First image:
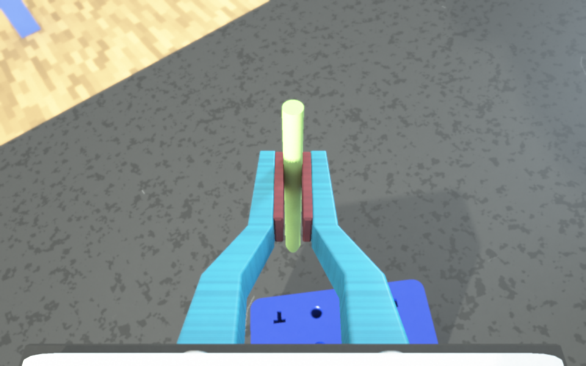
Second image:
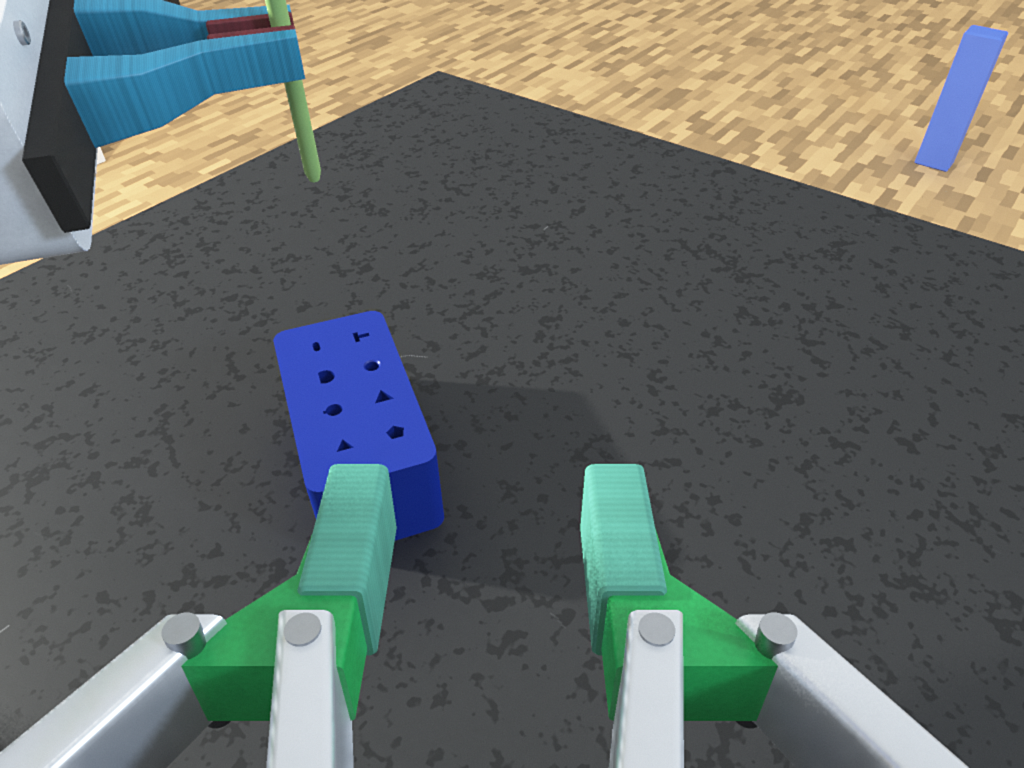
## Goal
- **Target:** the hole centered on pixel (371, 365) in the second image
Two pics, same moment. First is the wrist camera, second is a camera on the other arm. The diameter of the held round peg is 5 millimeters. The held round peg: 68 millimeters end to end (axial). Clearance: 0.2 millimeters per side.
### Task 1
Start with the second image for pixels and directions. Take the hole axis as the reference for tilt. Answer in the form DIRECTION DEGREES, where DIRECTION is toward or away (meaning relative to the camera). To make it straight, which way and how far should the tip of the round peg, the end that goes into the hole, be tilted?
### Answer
toward 8
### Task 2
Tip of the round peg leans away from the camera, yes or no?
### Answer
Yes
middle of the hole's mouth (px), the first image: (316, 312)
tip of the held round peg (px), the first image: (292, 248)
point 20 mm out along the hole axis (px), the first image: (311, 296)
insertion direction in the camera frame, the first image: [0.14, 0.59, 0.79]
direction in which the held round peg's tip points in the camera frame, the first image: [0.00, 0.59, 0.81]
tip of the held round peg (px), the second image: (314, 179)
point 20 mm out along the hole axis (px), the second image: (364, 324)
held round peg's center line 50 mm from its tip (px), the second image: (278, 16)
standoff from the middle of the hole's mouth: 79 mm
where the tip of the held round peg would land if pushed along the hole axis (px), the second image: (354, 368)
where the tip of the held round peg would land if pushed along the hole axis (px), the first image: (316, 325)
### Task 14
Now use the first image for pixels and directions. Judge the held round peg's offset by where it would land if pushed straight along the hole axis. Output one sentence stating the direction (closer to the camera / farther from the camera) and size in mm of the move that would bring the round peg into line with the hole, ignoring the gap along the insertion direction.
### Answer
Move it 6 mm farther from the camera.
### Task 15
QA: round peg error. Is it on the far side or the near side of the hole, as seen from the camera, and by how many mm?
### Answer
Near side, 6 mm
